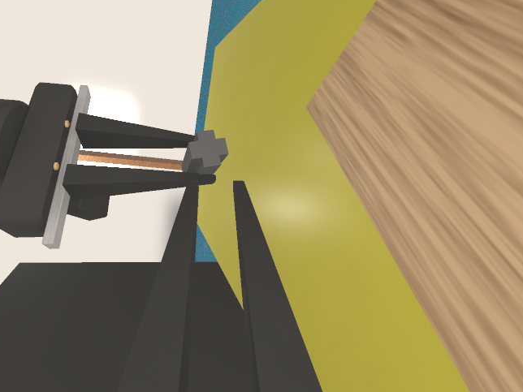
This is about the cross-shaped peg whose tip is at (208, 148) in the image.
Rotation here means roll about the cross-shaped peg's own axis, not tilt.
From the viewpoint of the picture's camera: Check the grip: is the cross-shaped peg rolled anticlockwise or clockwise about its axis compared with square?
Anticlockwise
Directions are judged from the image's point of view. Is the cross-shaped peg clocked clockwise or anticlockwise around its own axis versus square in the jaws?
Anticlockwise
